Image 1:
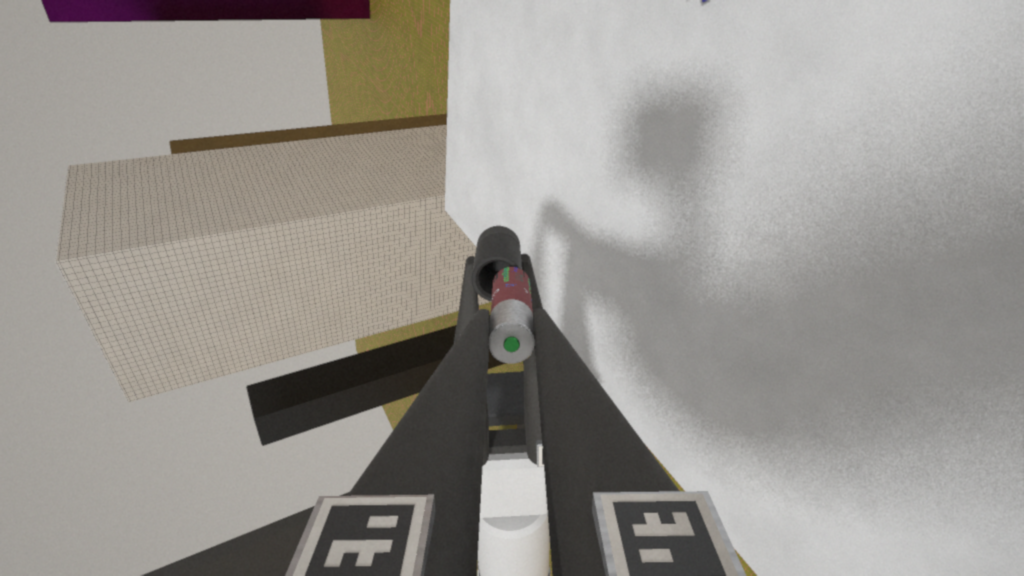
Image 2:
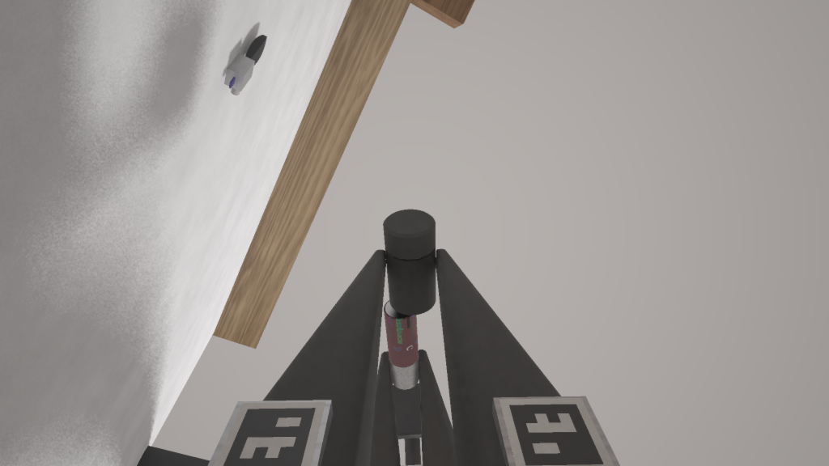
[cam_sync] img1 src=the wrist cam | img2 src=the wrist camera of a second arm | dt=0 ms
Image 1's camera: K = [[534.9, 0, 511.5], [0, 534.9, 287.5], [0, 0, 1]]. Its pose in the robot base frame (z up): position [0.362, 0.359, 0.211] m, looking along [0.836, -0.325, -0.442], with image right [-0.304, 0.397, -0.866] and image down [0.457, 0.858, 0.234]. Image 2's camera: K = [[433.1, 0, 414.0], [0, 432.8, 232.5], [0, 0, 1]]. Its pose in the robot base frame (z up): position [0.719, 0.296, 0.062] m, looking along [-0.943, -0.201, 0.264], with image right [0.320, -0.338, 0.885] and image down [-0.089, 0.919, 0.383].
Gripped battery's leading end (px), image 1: [511, 283]
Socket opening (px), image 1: [496, 279]
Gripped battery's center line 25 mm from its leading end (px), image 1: [511, 309]
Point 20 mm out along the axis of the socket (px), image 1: [495, 301]
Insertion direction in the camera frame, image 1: [-0.01, -0.41, 0.91]
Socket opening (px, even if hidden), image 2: [412, 299]
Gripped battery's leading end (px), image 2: [399, 307]
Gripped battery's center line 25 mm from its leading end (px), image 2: [402, 345]
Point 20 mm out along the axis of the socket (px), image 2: [414, 332]
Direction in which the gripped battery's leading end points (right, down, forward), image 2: [-0.04, -0.81, -0.58]
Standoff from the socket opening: 0.41 cm
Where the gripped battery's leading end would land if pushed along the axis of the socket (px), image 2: [399, 300]
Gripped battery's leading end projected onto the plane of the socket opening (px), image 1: [511, 279]

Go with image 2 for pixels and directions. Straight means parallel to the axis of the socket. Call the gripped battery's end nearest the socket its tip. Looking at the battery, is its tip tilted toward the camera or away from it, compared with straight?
toward

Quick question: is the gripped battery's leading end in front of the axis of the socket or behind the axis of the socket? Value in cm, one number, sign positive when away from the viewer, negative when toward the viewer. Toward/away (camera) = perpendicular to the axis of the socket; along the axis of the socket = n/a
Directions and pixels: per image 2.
-0.01

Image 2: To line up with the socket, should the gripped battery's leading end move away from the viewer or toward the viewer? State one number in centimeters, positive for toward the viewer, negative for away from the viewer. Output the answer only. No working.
-0.01

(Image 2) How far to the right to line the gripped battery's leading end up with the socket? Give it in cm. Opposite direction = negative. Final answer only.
+0.58

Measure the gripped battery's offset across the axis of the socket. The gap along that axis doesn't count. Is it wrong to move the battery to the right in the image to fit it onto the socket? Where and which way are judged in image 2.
No

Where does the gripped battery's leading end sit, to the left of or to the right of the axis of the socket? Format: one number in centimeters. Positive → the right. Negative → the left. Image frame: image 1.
+0.58

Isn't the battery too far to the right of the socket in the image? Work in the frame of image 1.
Yes
